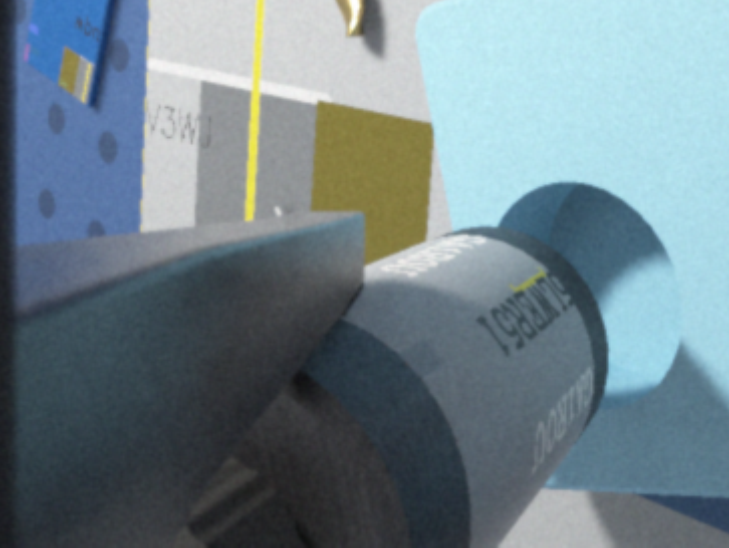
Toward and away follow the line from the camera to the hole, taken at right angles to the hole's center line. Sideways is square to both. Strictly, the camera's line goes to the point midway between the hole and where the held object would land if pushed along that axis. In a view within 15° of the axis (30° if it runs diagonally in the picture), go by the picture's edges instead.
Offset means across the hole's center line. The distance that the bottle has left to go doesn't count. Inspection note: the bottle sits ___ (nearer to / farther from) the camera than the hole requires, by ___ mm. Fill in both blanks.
Farther from, 6 mm
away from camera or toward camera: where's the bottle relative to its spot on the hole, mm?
away from camera, 6 mm
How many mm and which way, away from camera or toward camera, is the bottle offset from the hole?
6 mm away from the camera.
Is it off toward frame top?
No
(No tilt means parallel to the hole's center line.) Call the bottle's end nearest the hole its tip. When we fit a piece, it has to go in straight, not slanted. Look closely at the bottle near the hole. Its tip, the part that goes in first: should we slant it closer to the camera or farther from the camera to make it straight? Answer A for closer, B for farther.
A
